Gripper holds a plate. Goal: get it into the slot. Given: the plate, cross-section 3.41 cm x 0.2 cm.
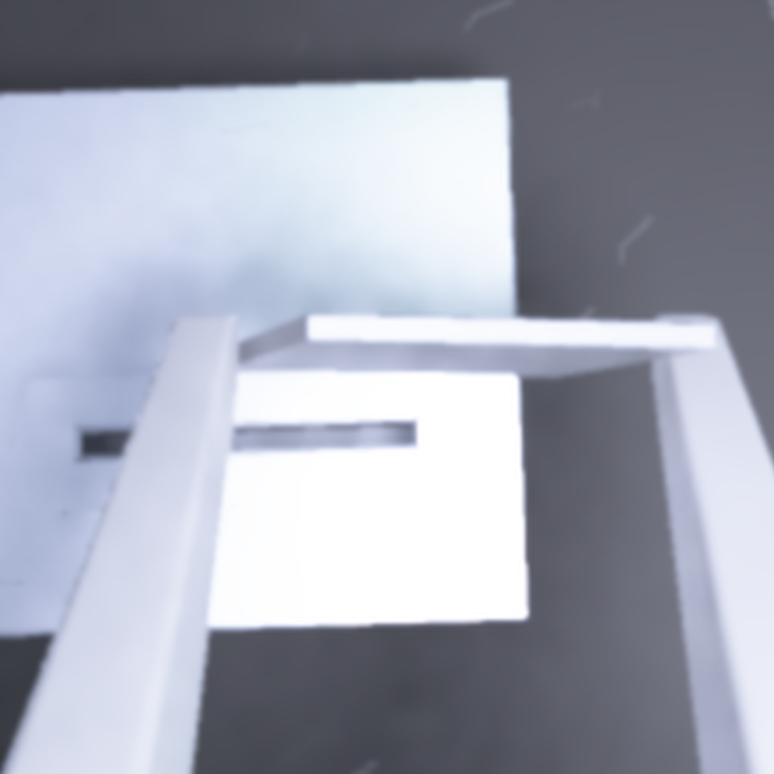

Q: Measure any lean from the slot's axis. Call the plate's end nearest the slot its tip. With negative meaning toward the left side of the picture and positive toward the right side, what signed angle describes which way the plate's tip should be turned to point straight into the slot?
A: +16°
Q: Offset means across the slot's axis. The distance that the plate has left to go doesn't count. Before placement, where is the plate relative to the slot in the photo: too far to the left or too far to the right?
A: It's too far to the right.
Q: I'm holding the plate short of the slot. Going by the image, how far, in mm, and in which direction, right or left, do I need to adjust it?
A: 15 mm, left
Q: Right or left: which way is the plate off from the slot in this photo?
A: It's off to the right.
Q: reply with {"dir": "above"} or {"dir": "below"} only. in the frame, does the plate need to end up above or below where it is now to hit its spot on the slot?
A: {"dir": "below"}
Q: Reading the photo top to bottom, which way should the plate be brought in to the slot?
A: Toward the bottom
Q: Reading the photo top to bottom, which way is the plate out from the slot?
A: Toward the top
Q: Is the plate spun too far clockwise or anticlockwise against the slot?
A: clockwise
